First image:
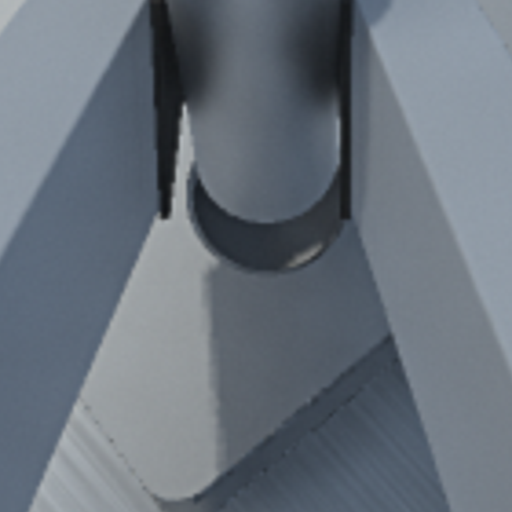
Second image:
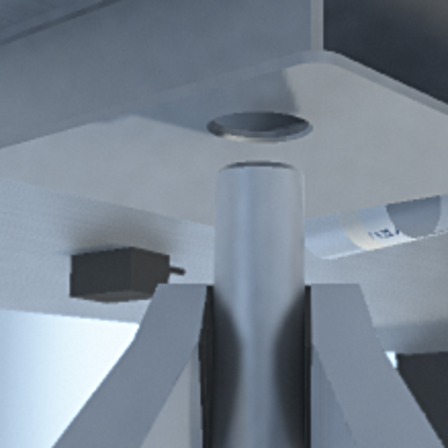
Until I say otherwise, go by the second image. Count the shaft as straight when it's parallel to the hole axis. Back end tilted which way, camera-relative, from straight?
Away from the camera.
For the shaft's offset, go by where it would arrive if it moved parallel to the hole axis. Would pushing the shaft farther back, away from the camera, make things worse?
Yes
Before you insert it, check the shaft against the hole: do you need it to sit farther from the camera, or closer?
Closer
